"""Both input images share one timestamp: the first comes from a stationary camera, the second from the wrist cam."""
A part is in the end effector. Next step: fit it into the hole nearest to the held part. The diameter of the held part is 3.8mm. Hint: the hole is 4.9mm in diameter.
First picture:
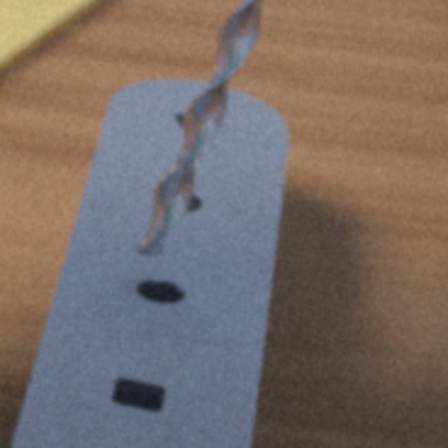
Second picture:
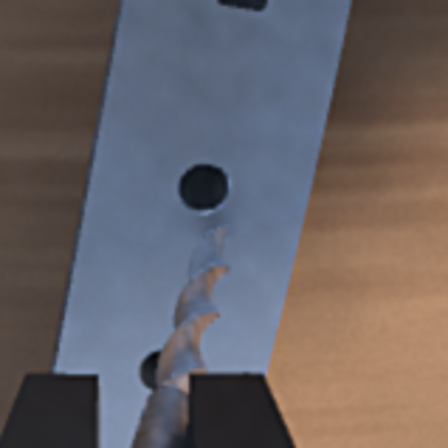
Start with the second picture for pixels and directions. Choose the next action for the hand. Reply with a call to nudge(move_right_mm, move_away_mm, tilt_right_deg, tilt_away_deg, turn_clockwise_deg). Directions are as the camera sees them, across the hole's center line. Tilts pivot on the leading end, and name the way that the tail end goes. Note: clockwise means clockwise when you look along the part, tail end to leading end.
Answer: nudge(-0.4, -4.3, 10, 1, 0)
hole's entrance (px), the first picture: (160, 290)
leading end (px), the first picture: (149, 251)
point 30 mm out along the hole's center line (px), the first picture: (212, 32)
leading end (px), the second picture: (217, 235)
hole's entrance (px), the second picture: (204, 188)
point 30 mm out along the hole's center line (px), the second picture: (230, 324)
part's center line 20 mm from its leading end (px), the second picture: (193, 328)
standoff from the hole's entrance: 0.22 cm
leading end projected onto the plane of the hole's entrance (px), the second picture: (215, 227)
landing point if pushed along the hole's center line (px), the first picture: (145, 269)
